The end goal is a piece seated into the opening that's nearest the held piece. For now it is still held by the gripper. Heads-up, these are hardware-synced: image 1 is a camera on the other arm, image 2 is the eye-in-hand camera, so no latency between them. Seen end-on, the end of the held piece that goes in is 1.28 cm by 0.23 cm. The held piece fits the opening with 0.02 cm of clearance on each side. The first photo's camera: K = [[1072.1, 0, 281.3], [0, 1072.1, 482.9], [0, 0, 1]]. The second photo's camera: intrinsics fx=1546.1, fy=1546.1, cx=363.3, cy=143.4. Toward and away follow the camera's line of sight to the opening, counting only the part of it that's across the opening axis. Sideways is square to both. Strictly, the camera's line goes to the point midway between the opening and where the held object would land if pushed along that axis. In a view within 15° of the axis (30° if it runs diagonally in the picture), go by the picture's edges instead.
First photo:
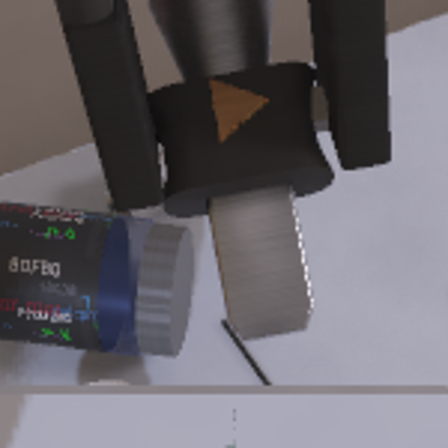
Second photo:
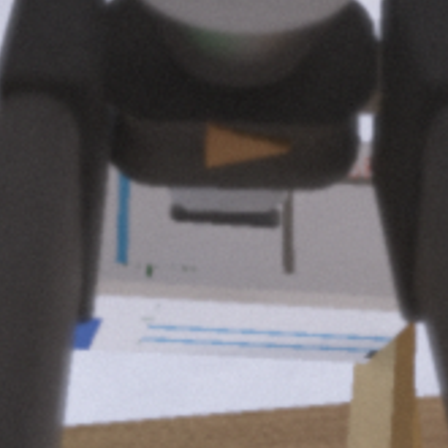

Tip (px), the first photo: (275, 335)
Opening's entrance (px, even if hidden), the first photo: (285, 391)
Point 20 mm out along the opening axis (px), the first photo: (285, 255)
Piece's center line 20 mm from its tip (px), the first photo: (250, 200)
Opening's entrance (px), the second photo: (225, 214)
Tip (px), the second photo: (227, 204)
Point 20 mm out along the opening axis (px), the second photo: (265, 145)
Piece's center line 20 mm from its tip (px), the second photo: (232, 127)
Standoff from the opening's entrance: 7.9 mm
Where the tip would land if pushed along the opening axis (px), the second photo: (213, 228)
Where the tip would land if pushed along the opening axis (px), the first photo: (275, 390)

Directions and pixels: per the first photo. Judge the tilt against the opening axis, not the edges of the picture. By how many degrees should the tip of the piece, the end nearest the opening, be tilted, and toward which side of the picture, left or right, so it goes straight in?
10.5° to the left

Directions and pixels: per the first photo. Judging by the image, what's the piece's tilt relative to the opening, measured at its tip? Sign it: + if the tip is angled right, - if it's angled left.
10.5°

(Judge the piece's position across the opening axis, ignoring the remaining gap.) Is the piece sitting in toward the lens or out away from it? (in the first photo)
in

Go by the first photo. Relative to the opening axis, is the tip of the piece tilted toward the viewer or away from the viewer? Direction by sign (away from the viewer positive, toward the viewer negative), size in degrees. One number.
-0.5

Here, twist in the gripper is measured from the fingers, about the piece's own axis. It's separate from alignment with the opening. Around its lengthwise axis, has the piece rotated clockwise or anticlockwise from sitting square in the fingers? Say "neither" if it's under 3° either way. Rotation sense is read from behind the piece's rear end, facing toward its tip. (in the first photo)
neither
